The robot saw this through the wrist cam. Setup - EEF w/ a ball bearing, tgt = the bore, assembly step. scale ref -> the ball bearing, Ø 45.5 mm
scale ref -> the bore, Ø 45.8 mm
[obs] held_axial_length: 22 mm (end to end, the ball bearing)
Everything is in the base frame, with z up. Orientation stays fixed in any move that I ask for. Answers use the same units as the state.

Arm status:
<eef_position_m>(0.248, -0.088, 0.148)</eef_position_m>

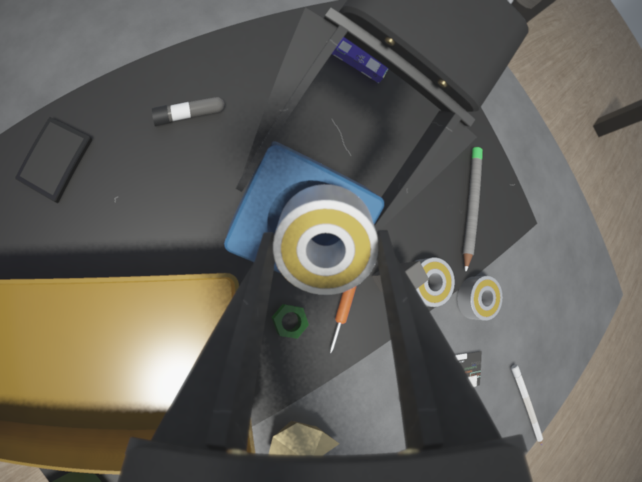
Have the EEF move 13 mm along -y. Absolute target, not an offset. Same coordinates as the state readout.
(0.248, -0.101, 0.148)
